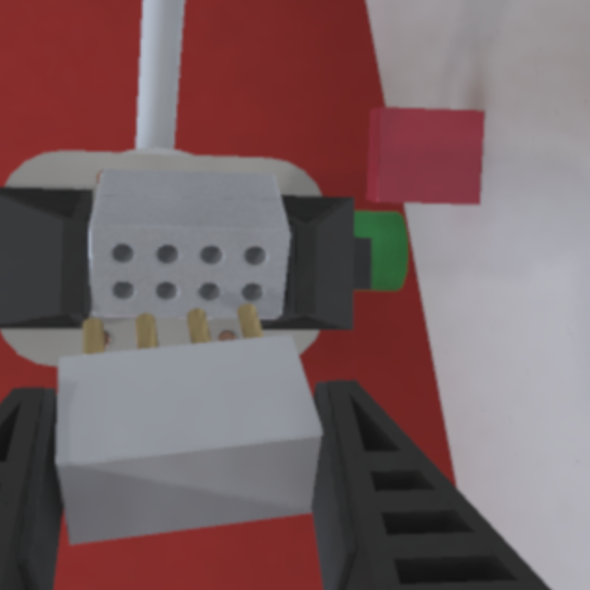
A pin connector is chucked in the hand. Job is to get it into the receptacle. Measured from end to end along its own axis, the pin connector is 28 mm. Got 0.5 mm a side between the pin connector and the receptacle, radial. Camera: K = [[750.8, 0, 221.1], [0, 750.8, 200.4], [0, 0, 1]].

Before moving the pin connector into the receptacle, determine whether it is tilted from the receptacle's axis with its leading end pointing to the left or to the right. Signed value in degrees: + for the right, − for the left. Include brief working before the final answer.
Leading end at x=171, y=336
20 mm back along its center line: x=185, y=439
If it were straight, that would be at x=170, y=428
The difference has a component of 15.8 px to the right
At about 7.33 px/mm, that's 15.8 / 7.33 = 2.2 mm
Its tail end leans asin(2.2 / 20) = 6° that way, so its leading end points to the left
Answer: -6

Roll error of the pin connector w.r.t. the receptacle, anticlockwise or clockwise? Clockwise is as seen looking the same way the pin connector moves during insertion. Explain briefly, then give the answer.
Across its leading end, its midline runs from x=87, y=344 to x=252, y=328
Matched to the receptacle, that would run from x=87, y=341 to x=252, y=331
So it's rolled about 3° anticlockwise
Answer: Anticlockwise

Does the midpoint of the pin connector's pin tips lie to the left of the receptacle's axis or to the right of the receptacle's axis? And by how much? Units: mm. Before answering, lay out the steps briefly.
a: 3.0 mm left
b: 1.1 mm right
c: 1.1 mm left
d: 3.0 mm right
Leading end at x=171, y=336, receptacle at x=188, y=274
Gap along the axis ≈ 19.7 mm
Pushed straight in, it lands at x=172, y=269
Its miss has a component of 16.4 px to the left
Scale that way ≈ 5.48 px/mm
Offset = 16.4 / 5.48 = 3.0 mm
Answer: a

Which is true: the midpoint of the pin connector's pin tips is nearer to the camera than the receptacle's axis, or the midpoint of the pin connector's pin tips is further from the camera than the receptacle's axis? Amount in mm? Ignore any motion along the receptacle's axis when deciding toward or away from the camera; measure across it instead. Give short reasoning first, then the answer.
Leading end at x=171, y=336, receptacle at x=188, y=274
Gap along the axis ≈ 19.7 mm
Pushed straight in, it lands at x=172, y=269
Its miss has a component of 5.4 px nearer to the camera
Scale that way ≈ 4.61 px/mm
Offset = 5.4 / 4.61 = 1.2 mm
Answer: 1.2 mm nearer

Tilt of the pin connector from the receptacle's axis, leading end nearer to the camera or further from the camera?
Nearer

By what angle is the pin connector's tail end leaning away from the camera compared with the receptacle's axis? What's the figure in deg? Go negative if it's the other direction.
7
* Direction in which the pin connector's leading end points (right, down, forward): [-0.15, -0.56, 0.81]
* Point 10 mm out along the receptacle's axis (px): x=189, y=306
